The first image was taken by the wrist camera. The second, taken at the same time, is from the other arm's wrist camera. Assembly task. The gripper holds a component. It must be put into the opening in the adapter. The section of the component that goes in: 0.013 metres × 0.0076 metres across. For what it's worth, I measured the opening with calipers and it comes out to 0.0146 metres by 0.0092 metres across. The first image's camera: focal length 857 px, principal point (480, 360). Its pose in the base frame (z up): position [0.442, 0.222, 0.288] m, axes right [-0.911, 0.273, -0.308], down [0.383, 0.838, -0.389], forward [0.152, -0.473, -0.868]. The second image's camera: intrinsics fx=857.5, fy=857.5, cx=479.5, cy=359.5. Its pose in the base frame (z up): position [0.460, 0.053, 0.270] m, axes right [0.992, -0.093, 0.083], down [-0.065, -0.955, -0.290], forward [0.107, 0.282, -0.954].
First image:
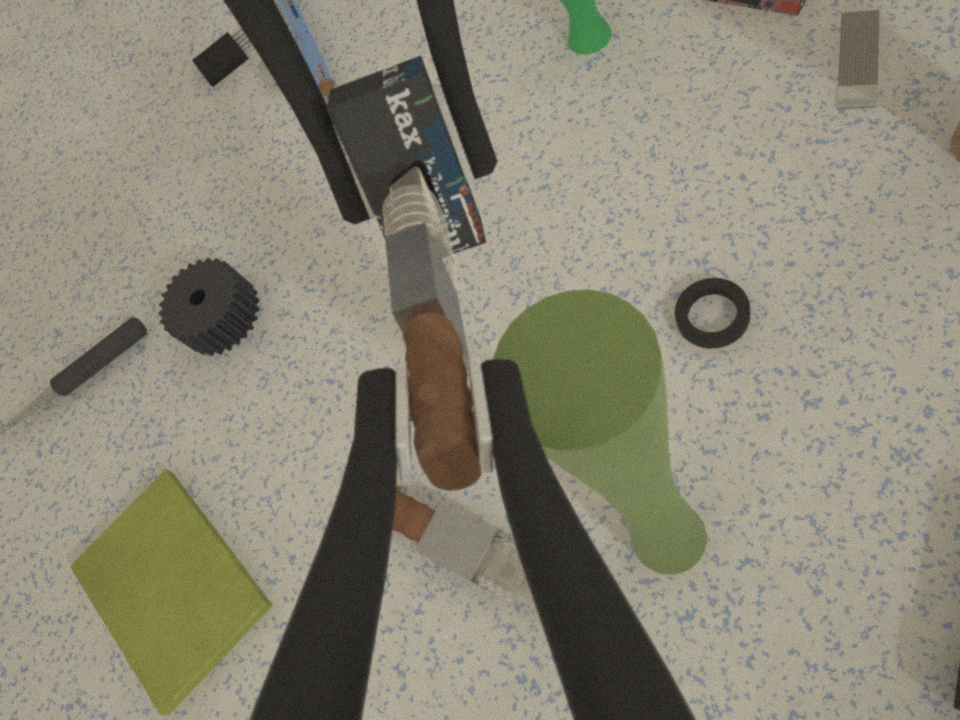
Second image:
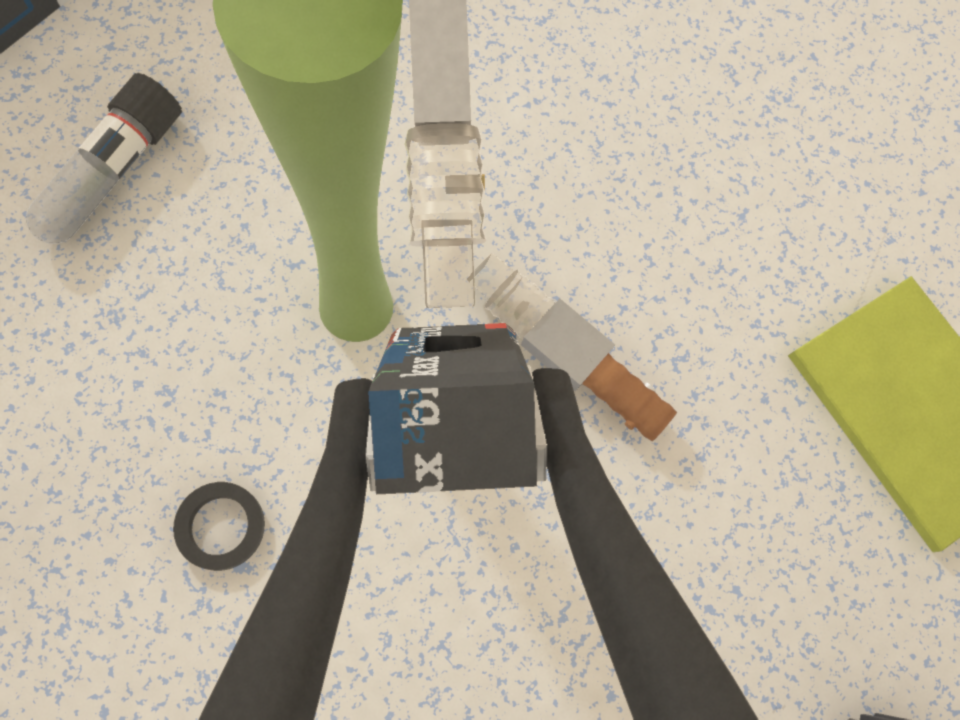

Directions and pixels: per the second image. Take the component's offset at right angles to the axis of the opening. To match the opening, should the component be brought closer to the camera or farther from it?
Farther
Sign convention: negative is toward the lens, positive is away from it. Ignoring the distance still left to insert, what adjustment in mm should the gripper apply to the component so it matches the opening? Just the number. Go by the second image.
2.4
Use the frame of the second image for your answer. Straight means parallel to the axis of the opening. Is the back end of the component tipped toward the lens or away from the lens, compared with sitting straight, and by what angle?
Away from the lens, 8°
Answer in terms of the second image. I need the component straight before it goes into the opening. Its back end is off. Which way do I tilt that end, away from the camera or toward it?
Toward the camera.
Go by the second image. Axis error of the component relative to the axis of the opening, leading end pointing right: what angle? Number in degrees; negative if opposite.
0
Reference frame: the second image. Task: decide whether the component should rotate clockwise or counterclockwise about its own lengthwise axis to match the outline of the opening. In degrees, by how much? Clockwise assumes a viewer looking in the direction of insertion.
1° clockwise
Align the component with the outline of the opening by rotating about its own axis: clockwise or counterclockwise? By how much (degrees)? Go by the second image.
1° clockwise
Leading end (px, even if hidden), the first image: (412, 195)
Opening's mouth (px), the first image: (415, 194)
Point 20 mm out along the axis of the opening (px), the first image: (418, 232)
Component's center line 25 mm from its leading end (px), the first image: (421, 260)
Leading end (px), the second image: (450, 307)
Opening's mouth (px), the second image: (452, 342)
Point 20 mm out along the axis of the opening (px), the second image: (446, 216)
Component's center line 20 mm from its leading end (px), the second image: (445, 177)
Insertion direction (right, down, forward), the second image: [0.04, 0.98, 0.21]
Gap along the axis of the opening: 0.0061 m
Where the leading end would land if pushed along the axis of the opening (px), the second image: (452, 345)
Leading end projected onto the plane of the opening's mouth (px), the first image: (411, 184)
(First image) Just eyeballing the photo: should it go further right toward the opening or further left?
It should go further right.
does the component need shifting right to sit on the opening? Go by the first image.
yes
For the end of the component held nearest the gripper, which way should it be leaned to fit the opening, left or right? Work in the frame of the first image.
left
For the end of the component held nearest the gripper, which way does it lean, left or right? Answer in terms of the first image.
right
